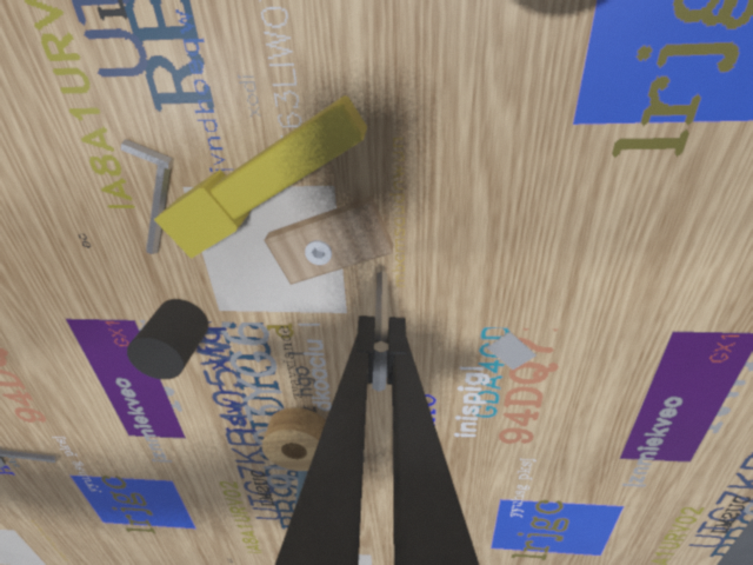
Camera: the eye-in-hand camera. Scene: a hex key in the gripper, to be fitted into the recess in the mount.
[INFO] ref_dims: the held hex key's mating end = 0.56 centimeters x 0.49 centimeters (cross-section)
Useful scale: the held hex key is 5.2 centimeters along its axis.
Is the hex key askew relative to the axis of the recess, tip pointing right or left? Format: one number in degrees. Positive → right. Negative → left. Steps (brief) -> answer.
Tip at [382, 275]
50 mm back along its center line: [380, 354]
If it were straight, that would be at [371, 353]
The difference has a component of 9.5 px right
At about 2.83 px/mm, that's 9.5 / 2.83 = 3.4 mm
Its rear end leans asin(3.4 / 50) = 4° that way, so its tip points left
So: -4
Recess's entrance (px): [318, 253]
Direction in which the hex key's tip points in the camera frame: [0.02, -0.57, 0.82]
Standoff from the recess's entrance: 3.4 mm
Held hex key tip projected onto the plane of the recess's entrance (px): [382, 271]
